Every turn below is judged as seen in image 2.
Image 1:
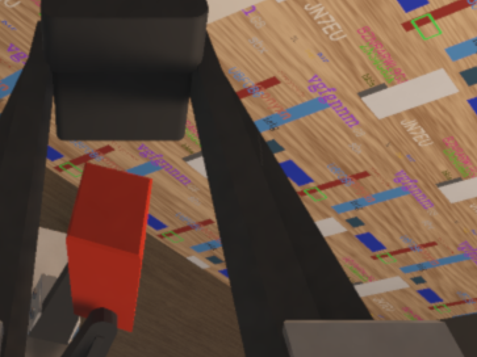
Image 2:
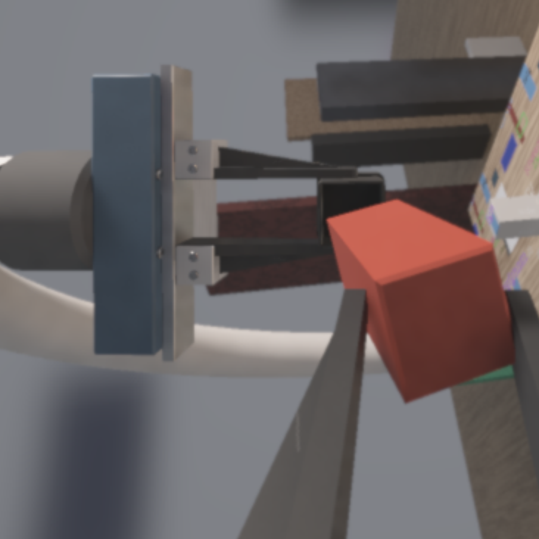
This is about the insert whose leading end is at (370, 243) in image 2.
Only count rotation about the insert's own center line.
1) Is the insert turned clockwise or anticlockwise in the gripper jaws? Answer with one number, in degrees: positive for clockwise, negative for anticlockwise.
-14
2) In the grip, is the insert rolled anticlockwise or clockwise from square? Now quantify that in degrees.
14° anticlockwise
